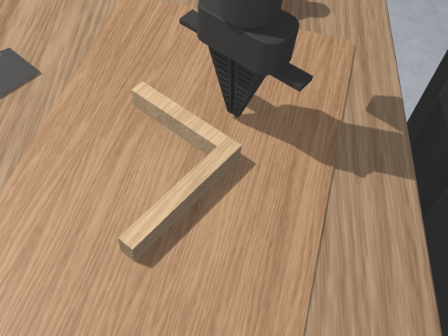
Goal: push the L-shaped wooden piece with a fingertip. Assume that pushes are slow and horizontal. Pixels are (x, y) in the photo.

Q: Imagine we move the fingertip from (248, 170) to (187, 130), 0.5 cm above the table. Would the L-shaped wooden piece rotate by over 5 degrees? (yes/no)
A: yes
